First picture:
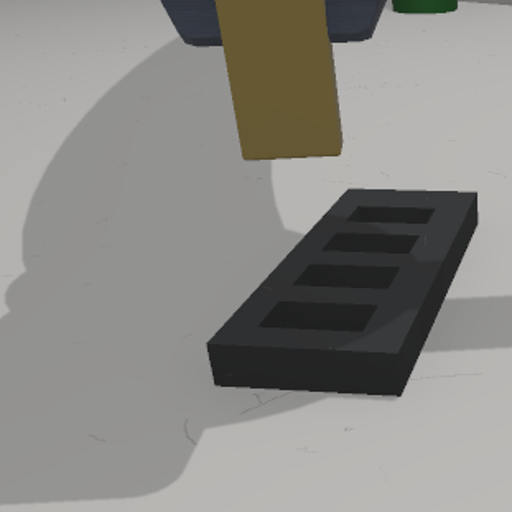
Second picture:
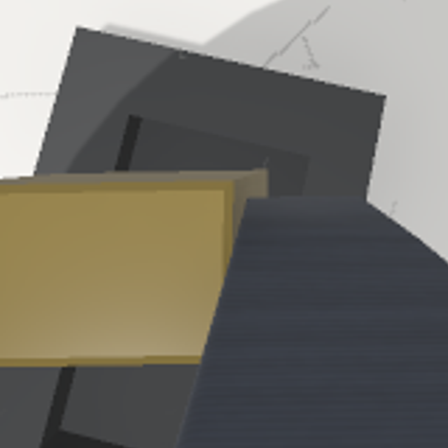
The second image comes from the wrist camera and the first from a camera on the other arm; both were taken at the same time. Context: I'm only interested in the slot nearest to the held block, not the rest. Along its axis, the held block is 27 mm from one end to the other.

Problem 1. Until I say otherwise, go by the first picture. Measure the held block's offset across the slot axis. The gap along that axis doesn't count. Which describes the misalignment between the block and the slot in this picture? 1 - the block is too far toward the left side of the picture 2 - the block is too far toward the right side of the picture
1
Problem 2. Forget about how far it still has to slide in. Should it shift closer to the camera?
Yes
